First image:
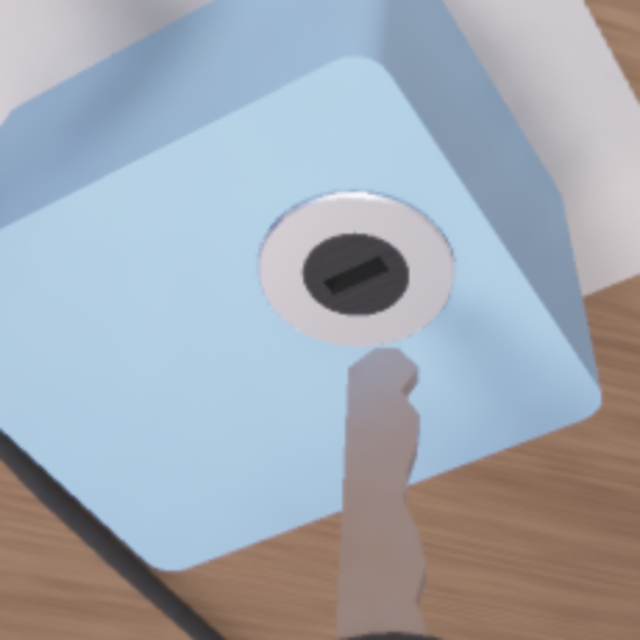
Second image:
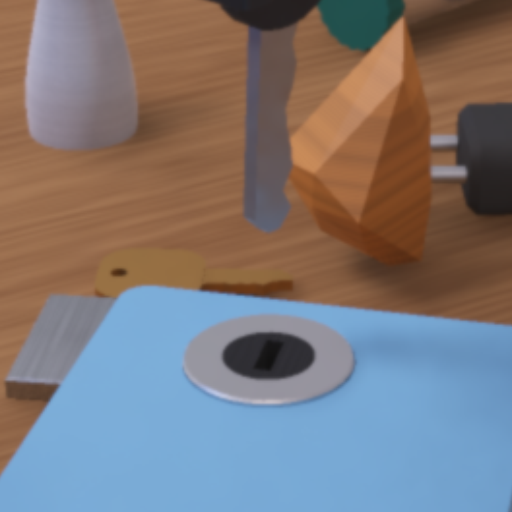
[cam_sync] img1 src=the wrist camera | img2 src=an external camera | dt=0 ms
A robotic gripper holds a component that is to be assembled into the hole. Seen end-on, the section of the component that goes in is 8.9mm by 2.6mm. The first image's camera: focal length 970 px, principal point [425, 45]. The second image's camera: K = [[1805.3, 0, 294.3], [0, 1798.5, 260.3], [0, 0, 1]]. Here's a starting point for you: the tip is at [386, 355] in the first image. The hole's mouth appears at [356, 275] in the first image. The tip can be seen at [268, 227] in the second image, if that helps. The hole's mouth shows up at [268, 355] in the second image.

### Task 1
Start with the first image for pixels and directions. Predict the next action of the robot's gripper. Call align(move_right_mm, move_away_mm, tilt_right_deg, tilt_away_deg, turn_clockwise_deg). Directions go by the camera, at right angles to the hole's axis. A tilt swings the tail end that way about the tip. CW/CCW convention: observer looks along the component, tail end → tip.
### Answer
align(-4.7, 5.0, -2, -1, -30)
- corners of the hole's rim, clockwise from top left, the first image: [322, 280], [379, 255], [389, 270], [333, 294]
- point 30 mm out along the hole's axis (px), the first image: [337, 458]
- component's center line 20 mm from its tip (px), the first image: [386, 506]
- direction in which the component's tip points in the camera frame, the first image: [-0.04, -0.48, 0.88]
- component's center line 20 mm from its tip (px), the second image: [272, 109]
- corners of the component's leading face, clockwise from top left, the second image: [256, 227], [268, 222], [280, 228], [268, 233]
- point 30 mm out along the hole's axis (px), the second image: [266, 185]
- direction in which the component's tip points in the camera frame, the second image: [-0.04, 0.89, 0.45]
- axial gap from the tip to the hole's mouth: 19 mm
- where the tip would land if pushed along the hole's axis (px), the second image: [269, 333]
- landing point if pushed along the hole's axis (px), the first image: [392, 249]

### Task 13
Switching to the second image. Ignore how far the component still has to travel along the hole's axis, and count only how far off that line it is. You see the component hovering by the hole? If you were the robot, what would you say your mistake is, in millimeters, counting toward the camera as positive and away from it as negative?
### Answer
-7 mm

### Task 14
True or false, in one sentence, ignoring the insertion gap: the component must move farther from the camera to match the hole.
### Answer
False, it must not move farther from the camera.
